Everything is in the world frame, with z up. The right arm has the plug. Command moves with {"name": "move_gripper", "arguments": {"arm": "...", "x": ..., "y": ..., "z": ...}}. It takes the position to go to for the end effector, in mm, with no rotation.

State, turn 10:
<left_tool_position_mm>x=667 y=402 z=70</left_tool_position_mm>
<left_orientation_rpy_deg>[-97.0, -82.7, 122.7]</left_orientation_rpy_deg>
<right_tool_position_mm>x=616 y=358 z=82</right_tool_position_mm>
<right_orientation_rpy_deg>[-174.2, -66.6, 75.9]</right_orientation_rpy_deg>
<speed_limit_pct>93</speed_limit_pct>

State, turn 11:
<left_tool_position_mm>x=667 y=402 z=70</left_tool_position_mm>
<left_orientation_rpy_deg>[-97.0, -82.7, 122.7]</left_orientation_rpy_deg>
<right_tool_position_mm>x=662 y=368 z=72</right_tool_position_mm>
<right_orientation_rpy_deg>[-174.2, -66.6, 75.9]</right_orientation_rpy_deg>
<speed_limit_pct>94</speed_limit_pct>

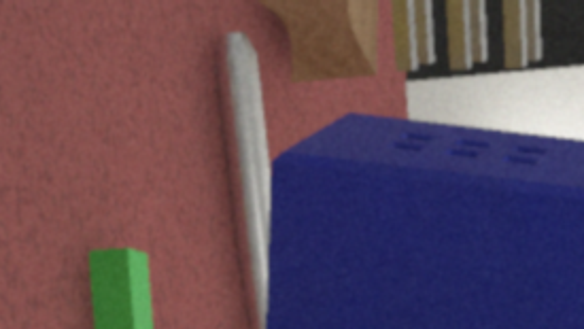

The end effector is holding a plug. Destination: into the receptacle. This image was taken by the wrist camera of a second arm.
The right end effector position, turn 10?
x=616 y=358 z=82

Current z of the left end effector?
70 mm

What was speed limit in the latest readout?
94%
